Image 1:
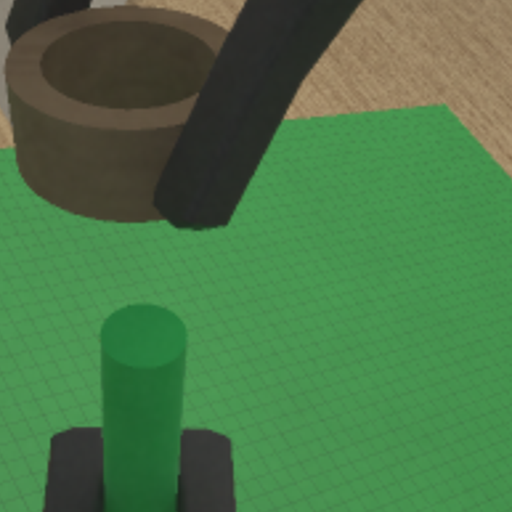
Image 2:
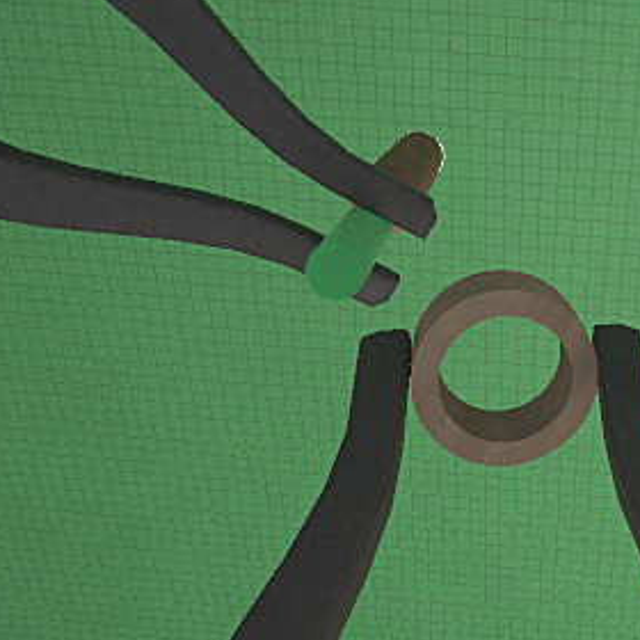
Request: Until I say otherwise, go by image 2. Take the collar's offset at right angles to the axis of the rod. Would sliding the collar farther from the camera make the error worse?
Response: Yes

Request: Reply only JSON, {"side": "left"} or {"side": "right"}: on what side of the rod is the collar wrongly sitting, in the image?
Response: {"side": "right"}

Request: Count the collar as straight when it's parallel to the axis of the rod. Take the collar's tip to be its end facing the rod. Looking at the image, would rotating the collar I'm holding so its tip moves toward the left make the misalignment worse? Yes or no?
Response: Yes

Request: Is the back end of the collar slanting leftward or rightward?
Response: It slants rightward.

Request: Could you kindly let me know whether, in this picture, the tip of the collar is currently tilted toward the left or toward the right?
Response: The tip is tilted toward the left.
